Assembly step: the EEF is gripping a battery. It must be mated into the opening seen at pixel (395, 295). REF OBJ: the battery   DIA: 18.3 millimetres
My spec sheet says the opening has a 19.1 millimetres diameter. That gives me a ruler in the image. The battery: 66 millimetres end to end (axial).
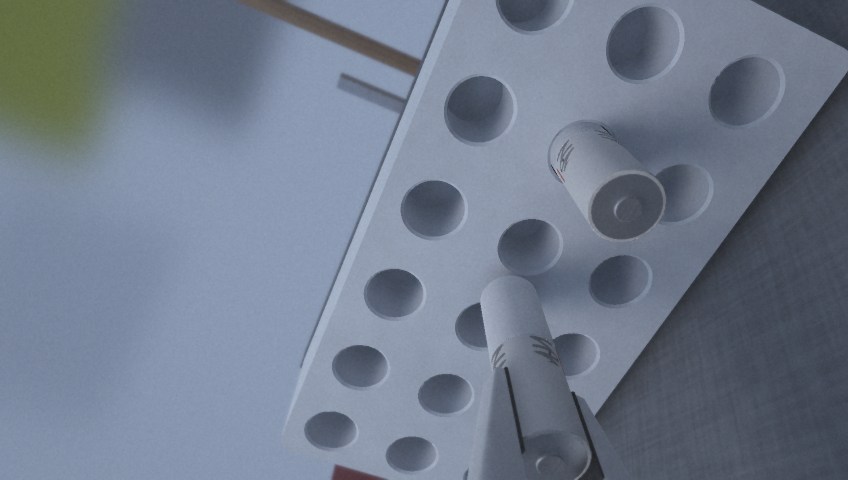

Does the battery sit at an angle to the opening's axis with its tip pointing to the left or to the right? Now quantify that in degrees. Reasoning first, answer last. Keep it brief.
Tip at [508, 299]
50 mm back along its center line: [537, 411]
If it were straight, that would be at [537, 411]
The difference has a component of 0.1 px to the right
At about 4.17 px/mm, that's 0.1 / 4.17 = 0.0 mm
Its rear end leans asin(0.0 / 50) = 0° that way
Final answer: 0 degrees

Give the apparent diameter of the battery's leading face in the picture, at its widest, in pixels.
57 px

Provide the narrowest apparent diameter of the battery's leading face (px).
47 px

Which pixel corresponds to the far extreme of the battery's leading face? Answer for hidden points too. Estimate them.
[509, 323]

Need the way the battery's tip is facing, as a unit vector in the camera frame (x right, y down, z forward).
[0.00, -0.45, 0.89]

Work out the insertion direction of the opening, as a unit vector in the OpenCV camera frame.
[0.00, -0.45, 0.89]

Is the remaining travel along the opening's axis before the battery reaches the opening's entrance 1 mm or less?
no

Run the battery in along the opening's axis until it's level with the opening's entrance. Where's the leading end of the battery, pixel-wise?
[505, 288]

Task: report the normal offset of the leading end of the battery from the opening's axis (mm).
37.0 mm
